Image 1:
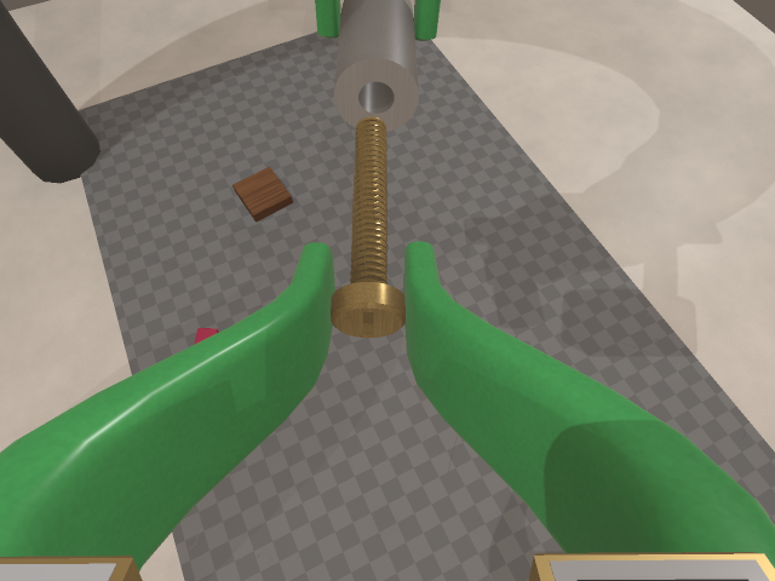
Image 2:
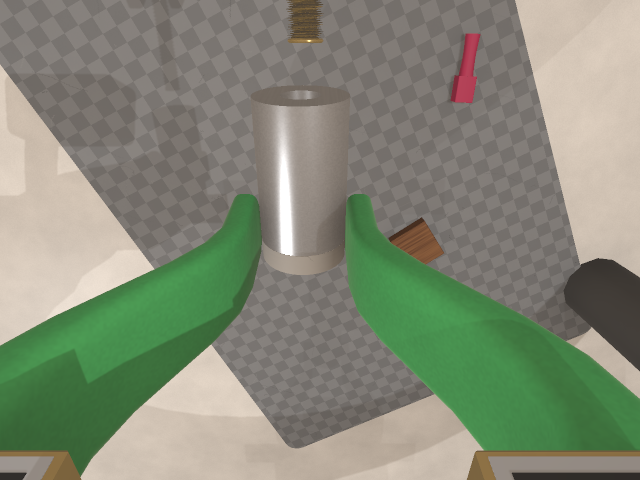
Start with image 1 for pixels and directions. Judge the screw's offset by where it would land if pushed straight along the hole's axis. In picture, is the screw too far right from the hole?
No
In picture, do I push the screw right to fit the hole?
Yes
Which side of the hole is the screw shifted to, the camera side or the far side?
The far side, 1 mm.
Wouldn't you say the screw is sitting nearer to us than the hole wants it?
No
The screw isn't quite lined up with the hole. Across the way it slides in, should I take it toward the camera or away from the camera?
toward
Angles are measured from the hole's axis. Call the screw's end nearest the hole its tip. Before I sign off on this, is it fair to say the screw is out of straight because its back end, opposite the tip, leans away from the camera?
Yes
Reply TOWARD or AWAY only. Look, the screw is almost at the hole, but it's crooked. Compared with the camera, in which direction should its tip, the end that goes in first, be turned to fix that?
AWAY
